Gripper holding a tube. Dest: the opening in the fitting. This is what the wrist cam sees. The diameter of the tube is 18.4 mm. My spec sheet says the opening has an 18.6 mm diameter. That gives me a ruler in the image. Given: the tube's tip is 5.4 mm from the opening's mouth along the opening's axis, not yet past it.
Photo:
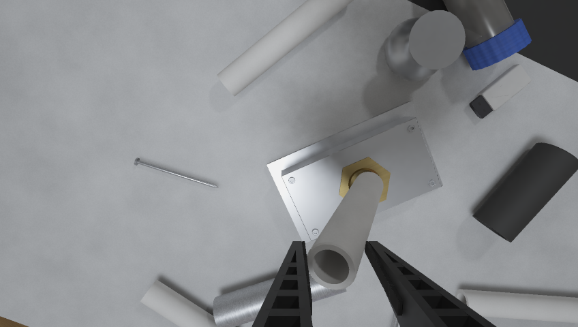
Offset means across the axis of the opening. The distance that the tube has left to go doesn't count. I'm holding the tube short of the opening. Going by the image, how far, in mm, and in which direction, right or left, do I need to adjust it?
1.3 mm, left

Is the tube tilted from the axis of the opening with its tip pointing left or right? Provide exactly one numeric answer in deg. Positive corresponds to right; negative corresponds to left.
+21.7

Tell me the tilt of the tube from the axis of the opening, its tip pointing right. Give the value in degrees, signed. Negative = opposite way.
+21.7

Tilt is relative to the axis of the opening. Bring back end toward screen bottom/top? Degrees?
Toward screen top, 3.2°

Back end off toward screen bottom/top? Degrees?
Toward screen bottom, 3.2°

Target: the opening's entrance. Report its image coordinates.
[364, 184]

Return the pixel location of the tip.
[368, 185]

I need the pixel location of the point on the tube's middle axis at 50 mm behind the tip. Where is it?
[355, 213]

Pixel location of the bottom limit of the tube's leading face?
[368, 198]

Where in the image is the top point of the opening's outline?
[365, 170]

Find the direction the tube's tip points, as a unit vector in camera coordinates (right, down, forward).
[0.37, -0.21, 0.90]

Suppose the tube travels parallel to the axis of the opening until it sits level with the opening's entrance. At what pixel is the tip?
[366, 183]
